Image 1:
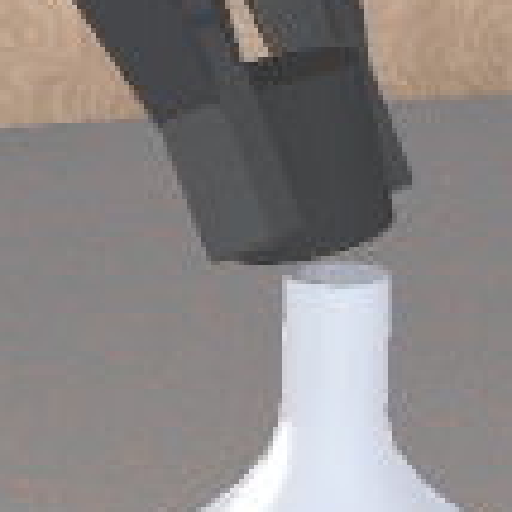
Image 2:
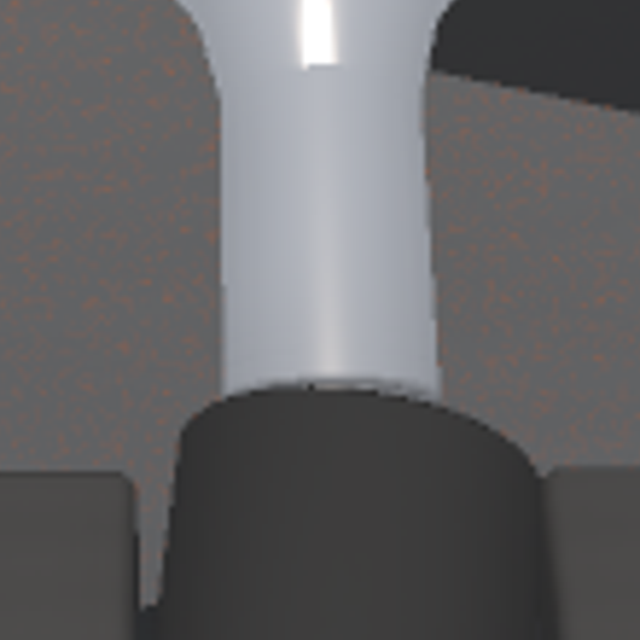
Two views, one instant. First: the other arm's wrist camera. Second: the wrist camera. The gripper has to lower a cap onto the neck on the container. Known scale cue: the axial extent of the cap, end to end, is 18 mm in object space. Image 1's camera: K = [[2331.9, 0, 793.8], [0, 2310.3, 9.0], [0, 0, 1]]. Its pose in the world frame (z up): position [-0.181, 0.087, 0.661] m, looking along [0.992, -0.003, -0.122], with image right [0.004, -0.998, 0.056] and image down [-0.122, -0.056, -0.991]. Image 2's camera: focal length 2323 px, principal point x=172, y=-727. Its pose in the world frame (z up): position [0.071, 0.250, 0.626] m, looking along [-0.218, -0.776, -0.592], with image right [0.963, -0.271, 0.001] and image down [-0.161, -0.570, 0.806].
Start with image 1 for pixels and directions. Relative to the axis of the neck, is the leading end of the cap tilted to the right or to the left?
right
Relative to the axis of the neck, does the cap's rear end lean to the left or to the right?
left
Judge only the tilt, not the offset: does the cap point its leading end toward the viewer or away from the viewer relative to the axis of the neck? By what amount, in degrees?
2.2° away
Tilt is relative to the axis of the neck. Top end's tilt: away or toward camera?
toward
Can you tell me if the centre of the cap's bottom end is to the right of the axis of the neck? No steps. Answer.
no
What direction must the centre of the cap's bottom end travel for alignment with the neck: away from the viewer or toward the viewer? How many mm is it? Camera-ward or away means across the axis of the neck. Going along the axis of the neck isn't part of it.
2.3 mm toward
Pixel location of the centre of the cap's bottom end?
x=312, y=237
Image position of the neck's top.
x=338, y=273
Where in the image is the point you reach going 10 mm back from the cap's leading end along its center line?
x=292, y=142
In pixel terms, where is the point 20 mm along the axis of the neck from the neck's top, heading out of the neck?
x=344, y=76
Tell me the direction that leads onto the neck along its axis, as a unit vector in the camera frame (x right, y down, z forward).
[-0.06, 0.99, 0.12]
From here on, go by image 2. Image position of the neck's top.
x=331, y=402
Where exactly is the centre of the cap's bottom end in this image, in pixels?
x=358, y=461
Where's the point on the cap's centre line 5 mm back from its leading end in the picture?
x=350, y=578
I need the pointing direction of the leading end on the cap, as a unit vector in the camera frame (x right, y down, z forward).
[0.14, -0.67, 0.73]
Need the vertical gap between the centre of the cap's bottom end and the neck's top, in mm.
3.1
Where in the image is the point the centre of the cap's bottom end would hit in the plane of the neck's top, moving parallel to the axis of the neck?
x=355, y=387
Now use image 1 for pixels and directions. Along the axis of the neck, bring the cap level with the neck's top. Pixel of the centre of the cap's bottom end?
x=312, y=267
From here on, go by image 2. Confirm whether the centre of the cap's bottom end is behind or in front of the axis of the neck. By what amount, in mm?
3.3 mm in front
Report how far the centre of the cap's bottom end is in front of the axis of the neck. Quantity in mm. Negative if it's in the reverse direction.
3.3
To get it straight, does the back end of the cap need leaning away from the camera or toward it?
Away from the camera
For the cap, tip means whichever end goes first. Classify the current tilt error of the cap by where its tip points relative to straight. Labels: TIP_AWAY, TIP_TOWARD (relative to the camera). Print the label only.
TIP_AWAY
